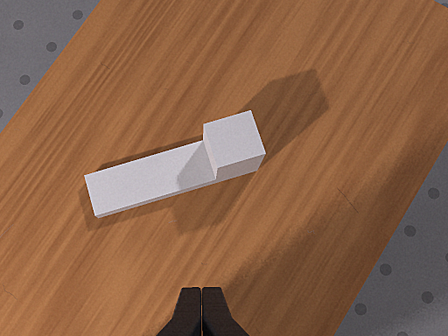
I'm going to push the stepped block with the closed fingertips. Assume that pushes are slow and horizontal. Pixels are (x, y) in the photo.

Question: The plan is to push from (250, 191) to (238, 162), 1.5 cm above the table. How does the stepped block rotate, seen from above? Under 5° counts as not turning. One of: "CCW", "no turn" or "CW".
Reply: CCW

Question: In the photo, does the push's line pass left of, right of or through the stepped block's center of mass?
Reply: Right of it

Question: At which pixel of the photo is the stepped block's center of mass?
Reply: (197, 161)

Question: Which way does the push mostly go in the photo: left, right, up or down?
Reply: up
